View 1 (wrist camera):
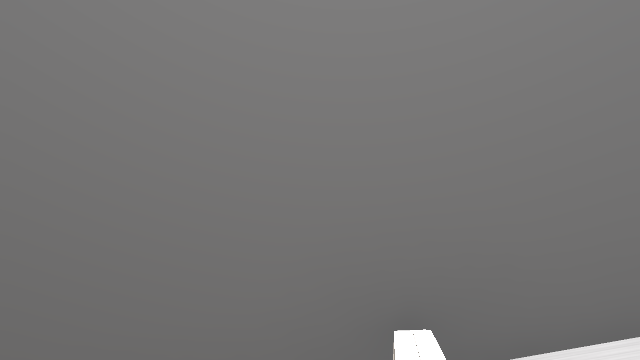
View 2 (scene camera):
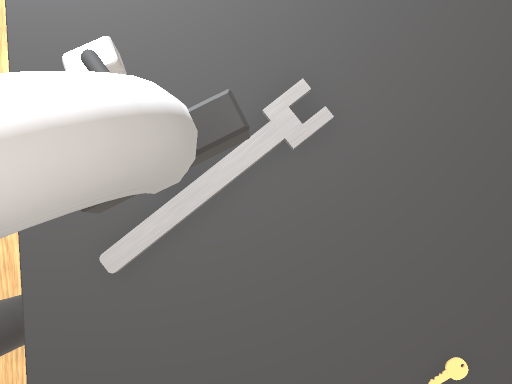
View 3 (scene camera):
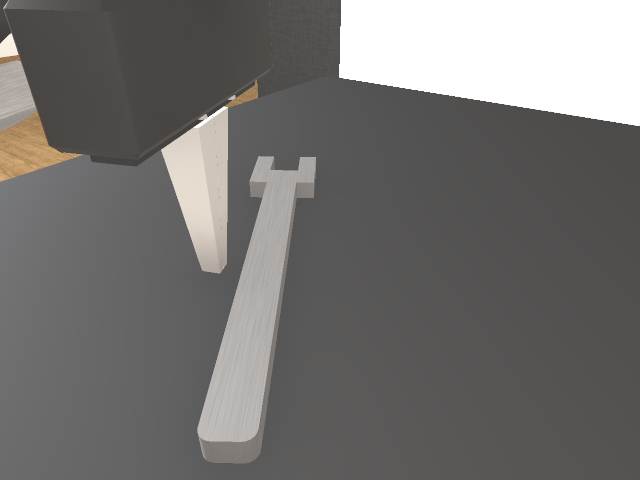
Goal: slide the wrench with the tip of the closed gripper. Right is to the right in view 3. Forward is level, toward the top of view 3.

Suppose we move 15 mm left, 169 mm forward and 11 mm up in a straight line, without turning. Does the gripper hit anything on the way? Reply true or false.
false
